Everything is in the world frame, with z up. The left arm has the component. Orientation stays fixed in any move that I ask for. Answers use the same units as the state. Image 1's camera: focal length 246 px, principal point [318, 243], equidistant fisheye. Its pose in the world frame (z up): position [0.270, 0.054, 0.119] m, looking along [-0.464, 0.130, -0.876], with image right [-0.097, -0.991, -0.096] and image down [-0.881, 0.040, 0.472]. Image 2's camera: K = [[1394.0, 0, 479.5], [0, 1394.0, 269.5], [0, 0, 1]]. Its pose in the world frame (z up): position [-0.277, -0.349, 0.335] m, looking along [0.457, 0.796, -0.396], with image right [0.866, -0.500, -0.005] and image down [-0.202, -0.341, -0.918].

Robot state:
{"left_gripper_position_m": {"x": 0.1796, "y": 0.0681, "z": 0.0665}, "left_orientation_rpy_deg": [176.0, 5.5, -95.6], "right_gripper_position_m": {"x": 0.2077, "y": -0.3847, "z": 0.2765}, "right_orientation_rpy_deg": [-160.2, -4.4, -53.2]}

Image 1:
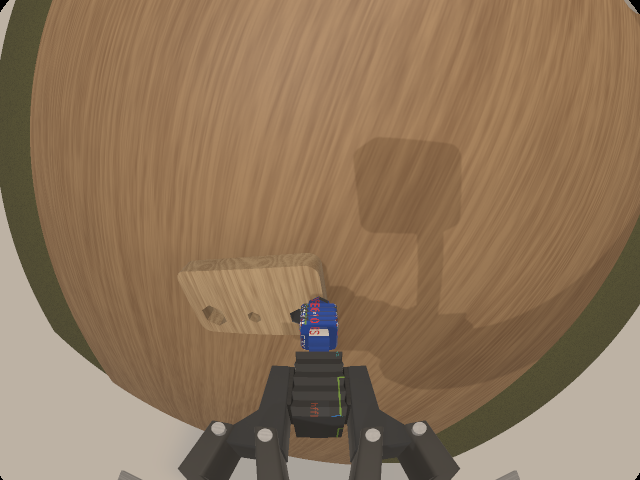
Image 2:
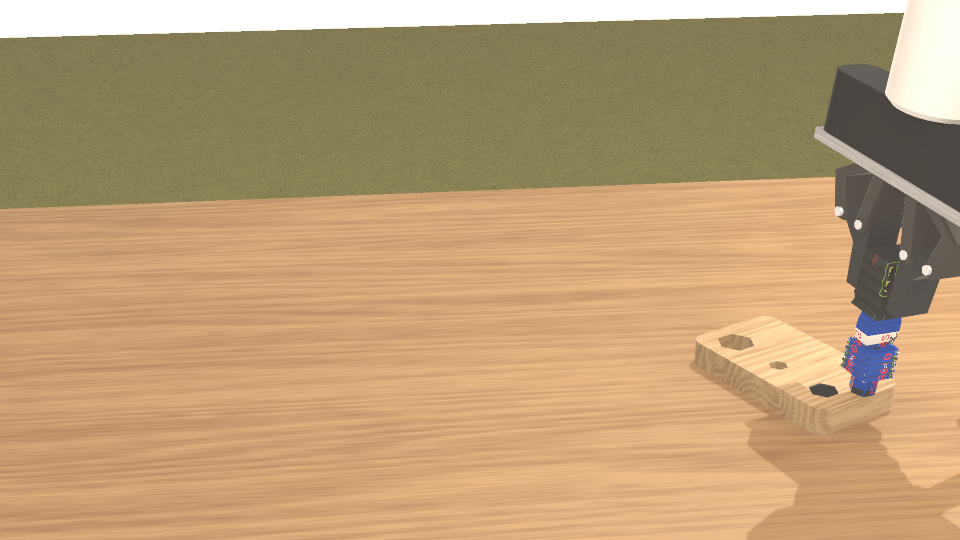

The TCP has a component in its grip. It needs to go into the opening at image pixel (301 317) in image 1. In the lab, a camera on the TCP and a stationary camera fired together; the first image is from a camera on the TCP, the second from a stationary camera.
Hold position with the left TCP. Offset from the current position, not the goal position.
{"x": 0.0000, "y": 0.0000, "z": 0.0000}
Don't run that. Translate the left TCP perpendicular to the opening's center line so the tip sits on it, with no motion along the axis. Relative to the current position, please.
{"x": -0.0125, "y": 0.0125, "z": 0.0000}
